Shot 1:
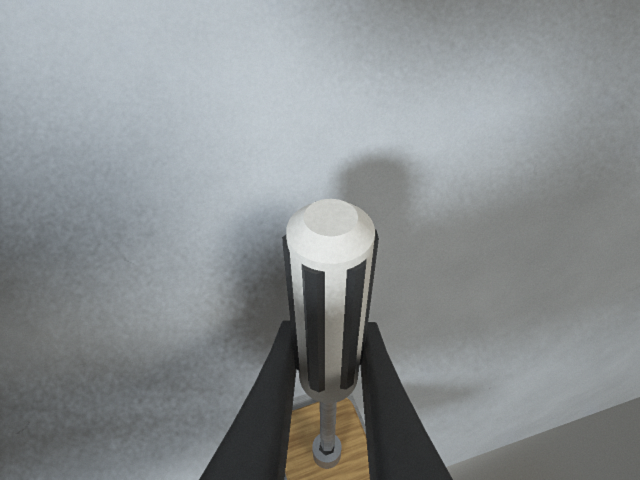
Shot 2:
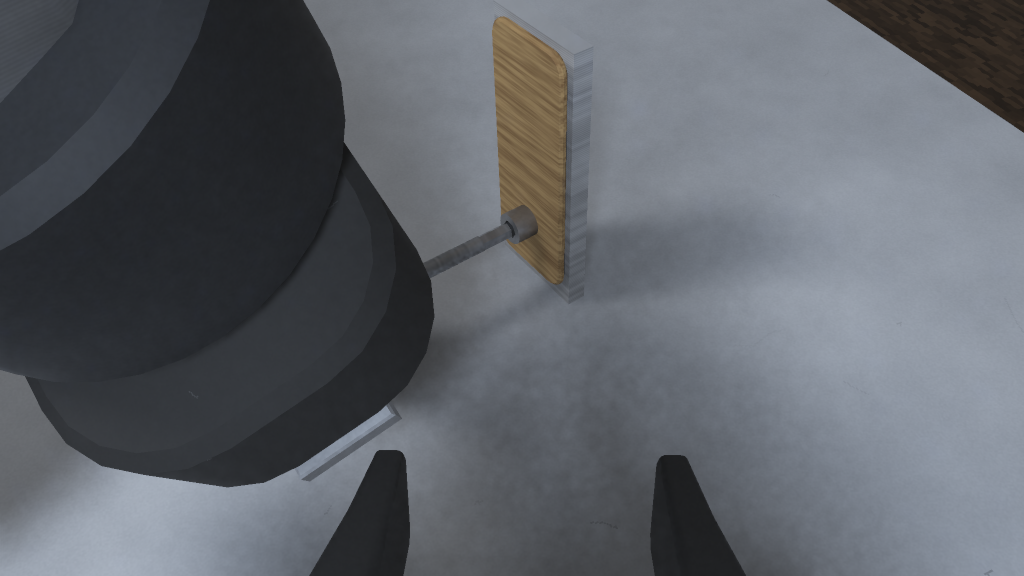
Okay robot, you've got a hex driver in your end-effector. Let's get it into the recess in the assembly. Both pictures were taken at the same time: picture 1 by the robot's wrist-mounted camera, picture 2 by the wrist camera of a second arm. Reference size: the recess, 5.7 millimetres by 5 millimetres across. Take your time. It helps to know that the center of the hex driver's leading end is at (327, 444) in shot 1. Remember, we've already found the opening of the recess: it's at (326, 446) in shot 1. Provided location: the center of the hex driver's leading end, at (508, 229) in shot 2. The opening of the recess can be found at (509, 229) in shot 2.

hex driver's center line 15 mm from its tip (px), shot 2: (466, 250)
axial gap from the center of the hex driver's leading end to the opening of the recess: 0.2 mm
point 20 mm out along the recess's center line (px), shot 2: (452, 257)
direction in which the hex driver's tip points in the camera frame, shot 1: [0.01, 0.69, 0.73]
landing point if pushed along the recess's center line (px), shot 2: (508, 229)
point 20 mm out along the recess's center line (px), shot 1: (327, 423)
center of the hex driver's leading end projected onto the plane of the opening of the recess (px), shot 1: (327, 445)
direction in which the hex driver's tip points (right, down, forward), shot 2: [0.81, -0.43, 0.39]
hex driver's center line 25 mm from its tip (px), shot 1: (327, 414)
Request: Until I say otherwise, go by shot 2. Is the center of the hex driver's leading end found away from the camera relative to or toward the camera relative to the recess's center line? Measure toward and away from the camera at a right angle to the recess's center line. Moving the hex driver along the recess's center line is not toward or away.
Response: away
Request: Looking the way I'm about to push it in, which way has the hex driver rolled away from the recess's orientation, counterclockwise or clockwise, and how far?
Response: Clockwise, 21°.
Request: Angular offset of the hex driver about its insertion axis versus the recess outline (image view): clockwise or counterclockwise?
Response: clockwise
